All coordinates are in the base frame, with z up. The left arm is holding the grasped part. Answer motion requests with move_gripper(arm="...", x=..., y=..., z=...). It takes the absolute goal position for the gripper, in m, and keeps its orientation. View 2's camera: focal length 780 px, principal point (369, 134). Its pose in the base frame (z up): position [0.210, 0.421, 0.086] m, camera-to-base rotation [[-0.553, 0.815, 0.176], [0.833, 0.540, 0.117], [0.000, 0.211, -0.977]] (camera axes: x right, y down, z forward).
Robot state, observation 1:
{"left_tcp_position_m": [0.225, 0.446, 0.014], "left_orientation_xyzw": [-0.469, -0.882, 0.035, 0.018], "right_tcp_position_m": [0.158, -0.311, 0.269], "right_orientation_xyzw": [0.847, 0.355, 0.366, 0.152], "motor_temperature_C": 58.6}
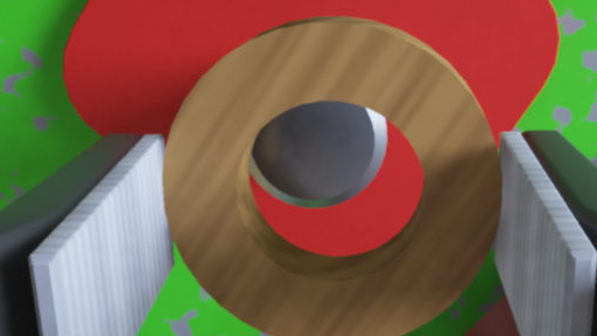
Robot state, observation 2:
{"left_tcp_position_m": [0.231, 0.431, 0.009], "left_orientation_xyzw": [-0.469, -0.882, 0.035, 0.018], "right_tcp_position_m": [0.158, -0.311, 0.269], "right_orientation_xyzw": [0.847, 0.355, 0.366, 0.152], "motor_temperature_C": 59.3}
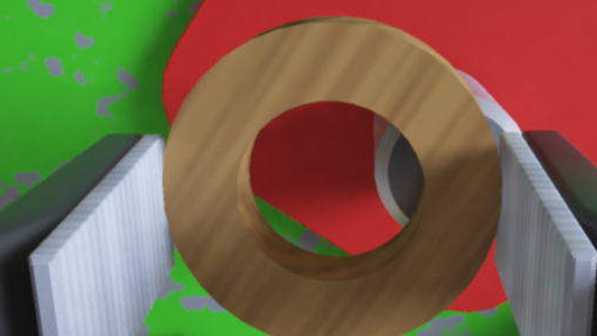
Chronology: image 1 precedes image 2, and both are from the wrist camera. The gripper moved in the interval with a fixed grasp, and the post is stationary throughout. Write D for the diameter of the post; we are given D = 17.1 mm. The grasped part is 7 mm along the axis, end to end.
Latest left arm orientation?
[-0.469, -0.882, 0.035, 0.018]
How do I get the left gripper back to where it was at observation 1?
move_gripper(arm="left", x=0.225, y=0.446, z=0.014)
